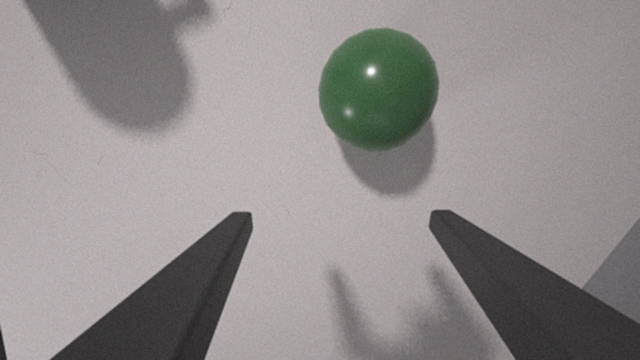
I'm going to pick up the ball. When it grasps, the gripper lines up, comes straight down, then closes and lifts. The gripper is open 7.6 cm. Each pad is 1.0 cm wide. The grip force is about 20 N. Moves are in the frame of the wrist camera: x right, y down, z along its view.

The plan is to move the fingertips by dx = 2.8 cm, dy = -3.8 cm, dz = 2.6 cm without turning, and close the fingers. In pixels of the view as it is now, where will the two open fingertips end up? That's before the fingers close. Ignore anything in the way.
(318, 139) and (463, 138)

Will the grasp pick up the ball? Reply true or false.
false

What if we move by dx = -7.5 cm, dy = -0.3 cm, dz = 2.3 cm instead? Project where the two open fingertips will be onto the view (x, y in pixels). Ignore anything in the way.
(115, 207) and (264, 206)
